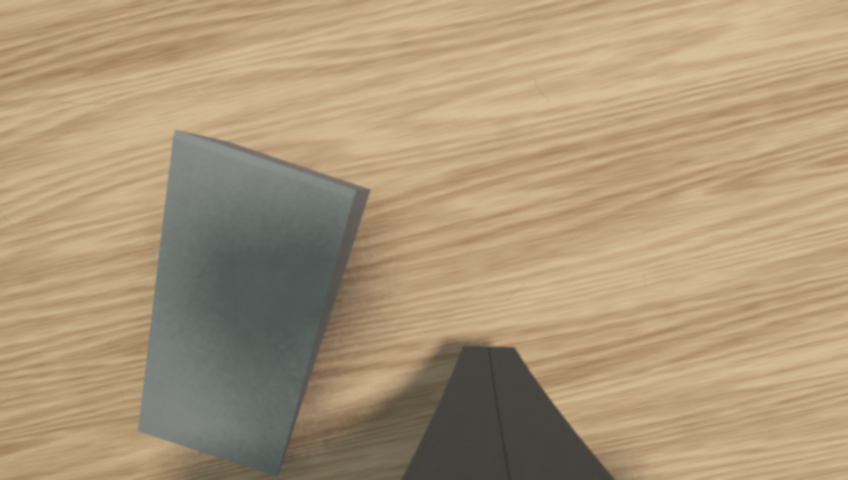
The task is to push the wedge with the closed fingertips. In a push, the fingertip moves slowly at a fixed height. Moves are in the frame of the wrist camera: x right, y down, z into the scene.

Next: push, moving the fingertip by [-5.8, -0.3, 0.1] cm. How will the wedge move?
It slides, and turns clockwise by about 25° (seen from above).
